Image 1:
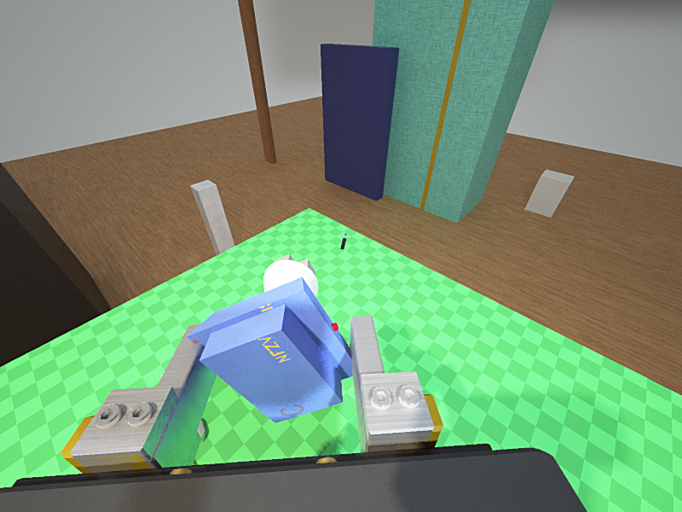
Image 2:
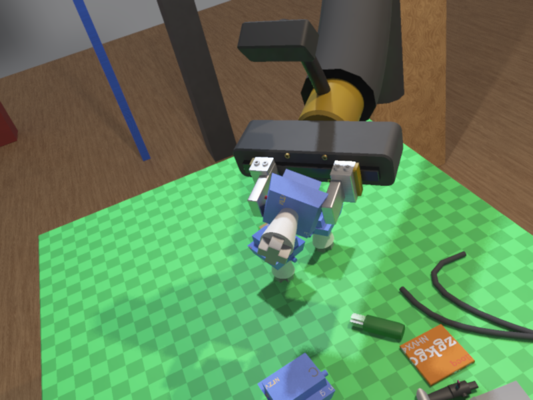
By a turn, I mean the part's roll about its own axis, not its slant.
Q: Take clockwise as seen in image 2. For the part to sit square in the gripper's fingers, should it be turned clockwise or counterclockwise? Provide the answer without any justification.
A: Counterclockwise
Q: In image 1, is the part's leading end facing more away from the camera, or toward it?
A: Away
